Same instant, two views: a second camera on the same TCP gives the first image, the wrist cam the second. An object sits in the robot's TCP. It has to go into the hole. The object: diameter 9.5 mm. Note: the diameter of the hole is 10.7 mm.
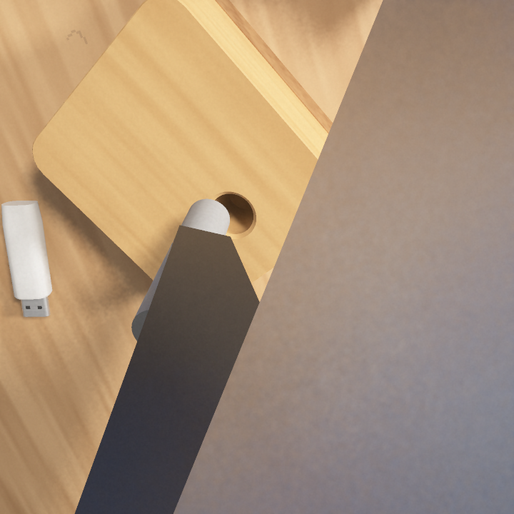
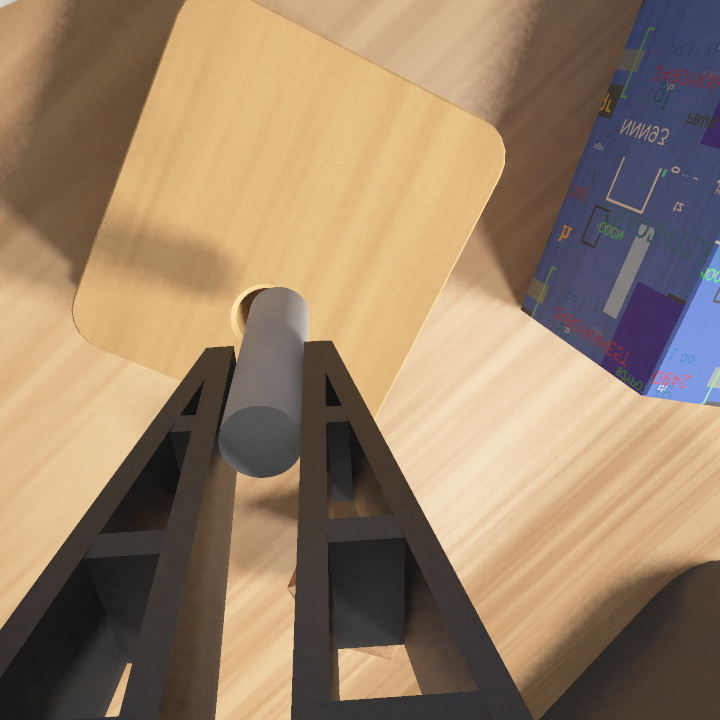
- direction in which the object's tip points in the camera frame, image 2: [-0.04, -0.43, 0.90]
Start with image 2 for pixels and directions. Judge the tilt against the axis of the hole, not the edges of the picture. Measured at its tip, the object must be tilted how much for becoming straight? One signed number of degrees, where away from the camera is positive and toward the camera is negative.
+6°
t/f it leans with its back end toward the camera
false
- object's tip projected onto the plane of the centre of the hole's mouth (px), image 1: x=221, y=200
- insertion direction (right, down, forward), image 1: [0.22, -0.48, 0.85]
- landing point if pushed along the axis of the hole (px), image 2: x=281, y=299
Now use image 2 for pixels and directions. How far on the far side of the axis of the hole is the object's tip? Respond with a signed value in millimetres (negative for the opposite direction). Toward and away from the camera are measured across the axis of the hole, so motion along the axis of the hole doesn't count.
-3.9
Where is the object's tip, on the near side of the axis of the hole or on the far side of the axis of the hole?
near side
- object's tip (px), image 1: x=208, y=218
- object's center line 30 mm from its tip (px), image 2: x=266, y=406
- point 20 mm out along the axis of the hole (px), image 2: x=259, y=356
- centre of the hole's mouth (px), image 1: x=231, y=215
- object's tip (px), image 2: x=279, y=314
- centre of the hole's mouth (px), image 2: x=267, y=319
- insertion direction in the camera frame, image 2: [-0.06, -0.33, 0.94]
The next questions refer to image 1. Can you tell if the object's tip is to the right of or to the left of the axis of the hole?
left
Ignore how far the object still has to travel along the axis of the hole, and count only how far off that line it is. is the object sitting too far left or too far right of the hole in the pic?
too far left
